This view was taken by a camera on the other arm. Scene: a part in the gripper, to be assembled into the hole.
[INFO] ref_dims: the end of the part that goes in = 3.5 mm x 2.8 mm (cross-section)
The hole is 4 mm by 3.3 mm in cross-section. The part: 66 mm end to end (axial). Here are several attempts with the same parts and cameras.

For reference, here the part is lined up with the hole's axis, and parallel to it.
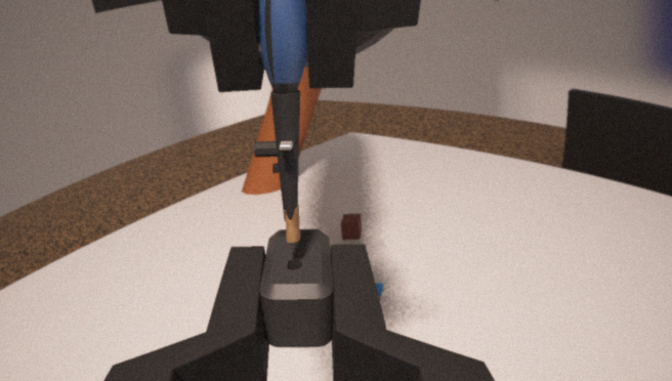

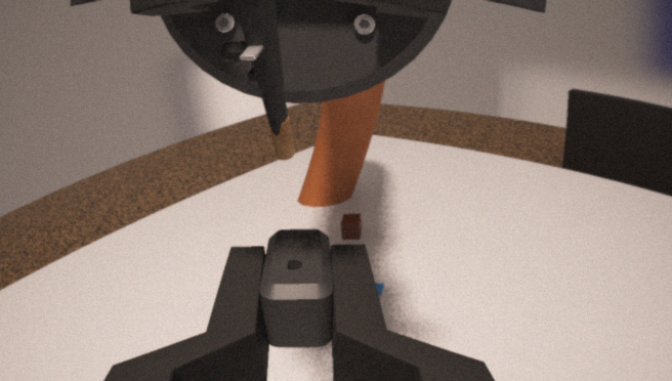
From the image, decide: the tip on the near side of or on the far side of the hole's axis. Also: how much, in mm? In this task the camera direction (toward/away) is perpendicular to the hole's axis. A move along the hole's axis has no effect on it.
near side, 7.7 mm
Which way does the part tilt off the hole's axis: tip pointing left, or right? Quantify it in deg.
right, 7 degrees
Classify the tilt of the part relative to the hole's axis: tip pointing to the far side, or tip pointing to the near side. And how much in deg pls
far side, 22 degrees
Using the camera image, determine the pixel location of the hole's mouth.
[293, 264]
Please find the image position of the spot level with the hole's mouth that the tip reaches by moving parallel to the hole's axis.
[291, 285]

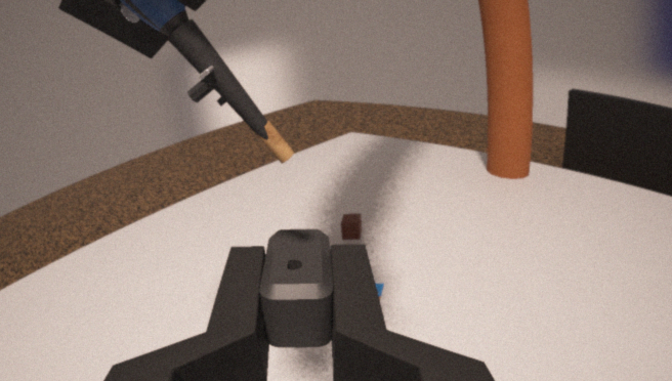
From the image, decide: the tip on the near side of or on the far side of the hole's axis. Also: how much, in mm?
near side, 2.2 mm
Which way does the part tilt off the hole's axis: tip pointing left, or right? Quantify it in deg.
right, 35 degrees
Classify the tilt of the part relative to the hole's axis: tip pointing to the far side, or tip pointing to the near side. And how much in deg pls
far side, 1 degree
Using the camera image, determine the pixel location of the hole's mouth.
[293, 264]
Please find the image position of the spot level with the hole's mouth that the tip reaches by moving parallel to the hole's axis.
[292, 270]

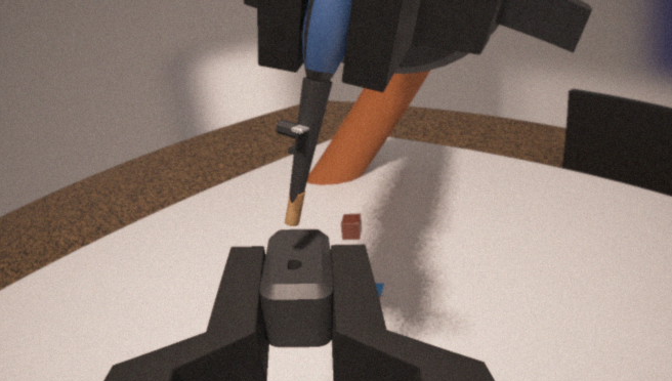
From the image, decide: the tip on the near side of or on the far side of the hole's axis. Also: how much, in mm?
far side, 3.1 mm
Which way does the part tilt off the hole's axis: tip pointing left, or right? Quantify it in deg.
left, 11 degrees
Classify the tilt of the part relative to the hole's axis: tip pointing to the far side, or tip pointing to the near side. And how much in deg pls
far side, 1 degree
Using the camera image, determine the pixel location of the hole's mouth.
[293, 264]
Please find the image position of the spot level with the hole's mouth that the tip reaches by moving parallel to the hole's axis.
[293, 257]
